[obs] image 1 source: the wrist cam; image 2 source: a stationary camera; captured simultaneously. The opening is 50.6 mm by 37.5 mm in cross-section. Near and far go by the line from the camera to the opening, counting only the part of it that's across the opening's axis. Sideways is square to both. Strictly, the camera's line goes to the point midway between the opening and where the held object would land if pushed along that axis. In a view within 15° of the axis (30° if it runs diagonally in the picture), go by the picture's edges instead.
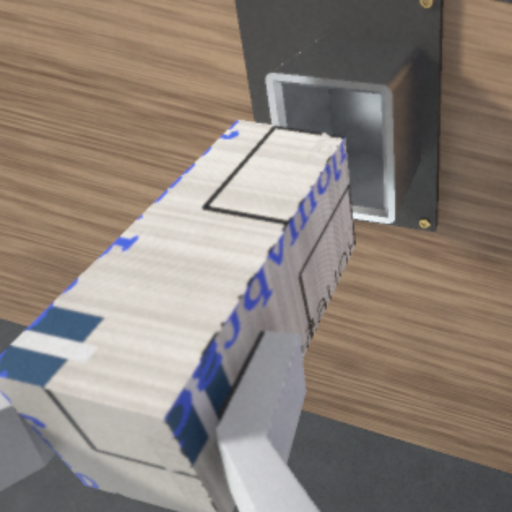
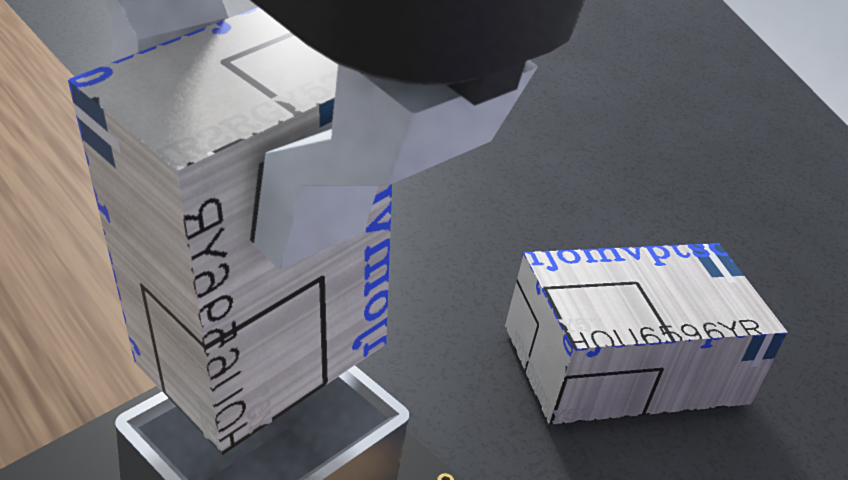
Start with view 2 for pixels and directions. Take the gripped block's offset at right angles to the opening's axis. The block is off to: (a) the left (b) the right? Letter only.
a
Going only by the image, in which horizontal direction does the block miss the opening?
Leftward
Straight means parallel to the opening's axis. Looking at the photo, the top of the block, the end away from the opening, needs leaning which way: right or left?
right
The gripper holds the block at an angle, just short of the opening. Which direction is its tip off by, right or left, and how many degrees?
Right, 5 degrees
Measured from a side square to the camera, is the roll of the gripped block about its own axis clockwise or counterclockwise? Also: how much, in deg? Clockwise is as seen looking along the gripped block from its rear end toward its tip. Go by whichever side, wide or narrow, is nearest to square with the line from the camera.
counterclockwise, 33 degrees
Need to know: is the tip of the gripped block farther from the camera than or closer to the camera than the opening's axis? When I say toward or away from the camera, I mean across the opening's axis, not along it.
farther
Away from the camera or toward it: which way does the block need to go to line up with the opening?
toward
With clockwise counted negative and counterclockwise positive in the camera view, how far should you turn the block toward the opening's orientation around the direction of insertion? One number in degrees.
+2°
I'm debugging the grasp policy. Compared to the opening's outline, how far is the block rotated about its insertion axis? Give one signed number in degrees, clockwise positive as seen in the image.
2°
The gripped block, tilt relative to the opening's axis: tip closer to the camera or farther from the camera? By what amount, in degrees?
farther, 4 degrees
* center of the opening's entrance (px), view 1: (333, 152)
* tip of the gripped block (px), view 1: (300, 185)
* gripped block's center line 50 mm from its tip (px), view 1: (207, 323)
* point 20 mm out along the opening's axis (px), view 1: (308, 183)
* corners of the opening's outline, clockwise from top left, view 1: (278, 85), (379, 96), (383, 213), (293, 199)
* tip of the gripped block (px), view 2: (262, 353)
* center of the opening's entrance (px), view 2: (267, 417)
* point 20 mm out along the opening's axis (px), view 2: (270, 361)
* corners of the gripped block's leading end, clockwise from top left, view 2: (134, 362), (296, 268), (386, 344), (222, 455)
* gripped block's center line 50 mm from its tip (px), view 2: (247, 192)
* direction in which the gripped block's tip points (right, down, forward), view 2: [-0.05, 0.74, 0.67]
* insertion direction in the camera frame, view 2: [-0.14, 0.79, 0.60]
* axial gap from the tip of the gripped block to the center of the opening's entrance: 21.3 mm
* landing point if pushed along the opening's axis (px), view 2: (259, 413)
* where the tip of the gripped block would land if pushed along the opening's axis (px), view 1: (327, 152)
